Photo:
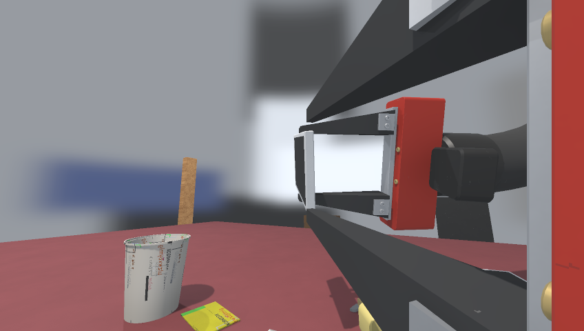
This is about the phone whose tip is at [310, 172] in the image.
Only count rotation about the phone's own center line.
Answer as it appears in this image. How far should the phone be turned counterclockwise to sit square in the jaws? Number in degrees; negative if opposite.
-3
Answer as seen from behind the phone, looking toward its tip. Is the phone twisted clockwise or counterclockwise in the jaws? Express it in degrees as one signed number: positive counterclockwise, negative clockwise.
-3
